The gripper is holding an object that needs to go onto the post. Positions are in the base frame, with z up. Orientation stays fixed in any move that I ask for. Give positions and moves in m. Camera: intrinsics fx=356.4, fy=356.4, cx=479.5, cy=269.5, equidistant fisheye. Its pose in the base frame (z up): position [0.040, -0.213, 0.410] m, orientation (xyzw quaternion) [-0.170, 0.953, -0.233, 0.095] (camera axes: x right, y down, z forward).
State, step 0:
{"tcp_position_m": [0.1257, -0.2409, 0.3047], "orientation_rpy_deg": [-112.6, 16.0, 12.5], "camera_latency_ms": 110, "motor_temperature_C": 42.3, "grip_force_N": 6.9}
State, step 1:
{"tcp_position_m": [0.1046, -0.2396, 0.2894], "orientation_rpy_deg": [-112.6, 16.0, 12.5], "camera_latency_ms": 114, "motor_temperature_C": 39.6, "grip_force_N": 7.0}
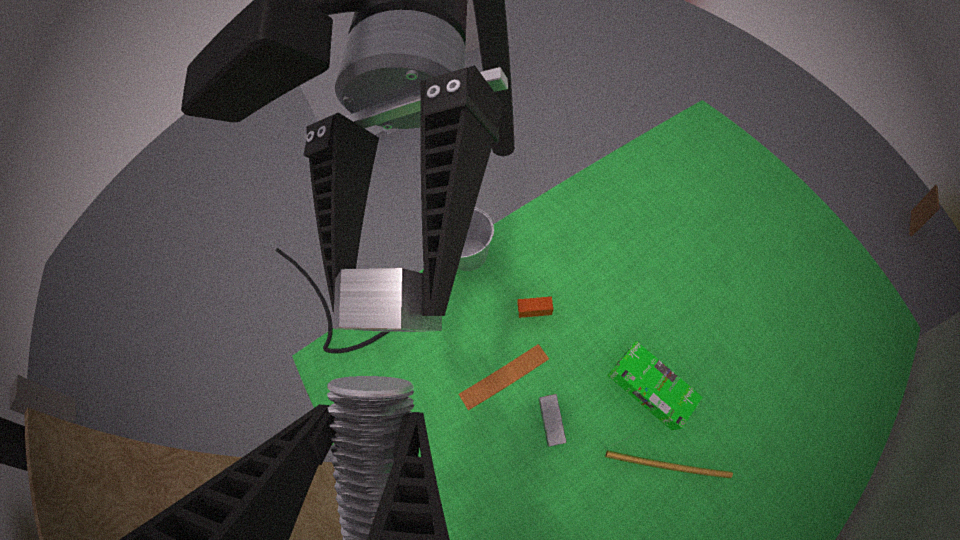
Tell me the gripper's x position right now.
0.1046
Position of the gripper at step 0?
[0.1257, -0.2409, 0.3047]
